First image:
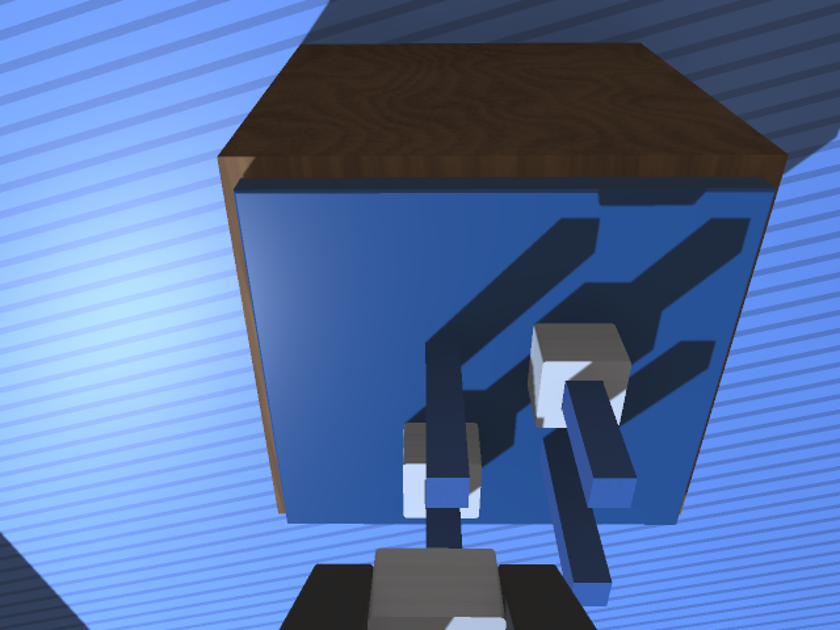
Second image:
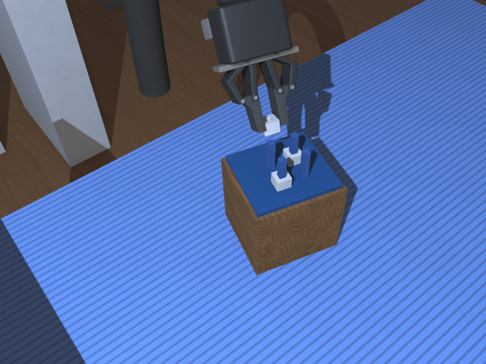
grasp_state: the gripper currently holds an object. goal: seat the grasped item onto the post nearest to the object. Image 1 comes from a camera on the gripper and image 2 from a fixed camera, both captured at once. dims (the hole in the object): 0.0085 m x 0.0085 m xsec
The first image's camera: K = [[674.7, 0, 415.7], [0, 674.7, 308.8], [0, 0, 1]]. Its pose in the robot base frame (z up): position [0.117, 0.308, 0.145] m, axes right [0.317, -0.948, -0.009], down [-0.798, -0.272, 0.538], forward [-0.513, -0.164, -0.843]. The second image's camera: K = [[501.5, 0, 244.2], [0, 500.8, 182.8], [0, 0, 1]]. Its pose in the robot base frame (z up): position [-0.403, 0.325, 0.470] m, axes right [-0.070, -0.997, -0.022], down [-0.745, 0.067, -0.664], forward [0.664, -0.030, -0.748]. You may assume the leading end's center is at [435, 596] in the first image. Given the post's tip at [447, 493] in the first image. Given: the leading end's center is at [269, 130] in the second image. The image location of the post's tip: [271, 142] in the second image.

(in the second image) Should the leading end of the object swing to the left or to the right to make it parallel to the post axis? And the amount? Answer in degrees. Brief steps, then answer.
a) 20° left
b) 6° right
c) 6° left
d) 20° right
Leading end at [269, 130]
10 mm back along its center line: [269, 123]
If it were straight, that would be at [269, 124]
The difference has a component of 1.0 px to the left
At about 0.88 px/mm, that's 1.0 / 0.88 = 1.1 mm
Its tail end leans asin(1.1 / 10) = 6° that way, so its leading end points to the right
Answer: c
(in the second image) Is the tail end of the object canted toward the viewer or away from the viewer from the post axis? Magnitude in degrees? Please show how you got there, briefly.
If it were straight, the object would be seen about 48° from end-on
It's seen about 61° from end-on
Its tail end leans 61 - 48 = 13° away from the viewer, so its leading end points toward the viewer
Answer: Away, 13°
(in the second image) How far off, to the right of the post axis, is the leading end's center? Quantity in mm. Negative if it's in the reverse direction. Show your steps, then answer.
Leading end at [269, 130], post at [271, 142]
Gap along the axis ≈ 20.6 mm
Pushed straight on, it lands at [269, 143]
Its miss has a component of 1.5 px to the left
Scale that way ≈ 0.85 px/mm
Offset = 1.5 / 0.85 = 1.8 mm
Answer: -1.8
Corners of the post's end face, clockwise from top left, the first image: [426, 477], [469, 478], [468, 507], [426, 507]
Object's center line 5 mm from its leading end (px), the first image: [435, 619]
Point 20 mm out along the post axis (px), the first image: [451, 587]
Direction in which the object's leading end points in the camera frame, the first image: [0.02, -0.31, 0.95]
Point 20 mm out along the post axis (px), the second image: [271, 129]
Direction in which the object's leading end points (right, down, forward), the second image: [0.12, 0.81, 0.57]
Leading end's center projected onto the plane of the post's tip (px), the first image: [433, 498]
